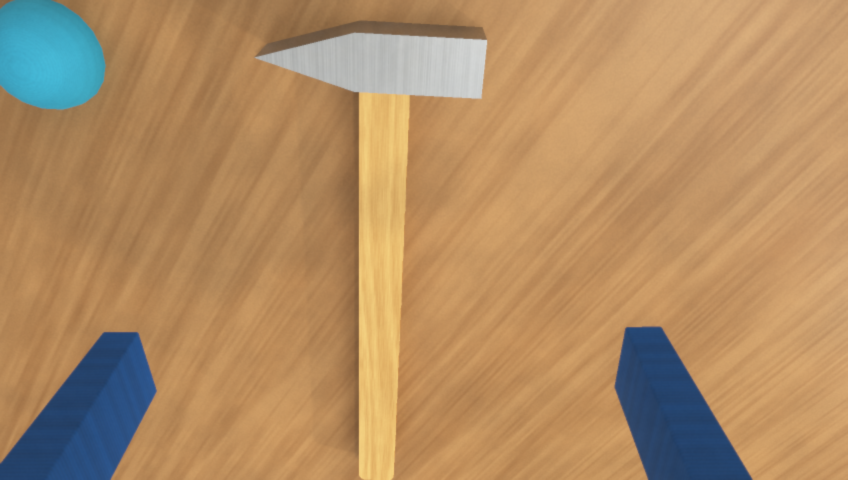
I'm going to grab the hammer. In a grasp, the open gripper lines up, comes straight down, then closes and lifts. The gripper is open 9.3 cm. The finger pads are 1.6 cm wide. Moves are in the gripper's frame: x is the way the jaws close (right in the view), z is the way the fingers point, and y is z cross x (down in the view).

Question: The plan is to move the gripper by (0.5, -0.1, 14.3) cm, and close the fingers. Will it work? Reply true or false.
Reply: false
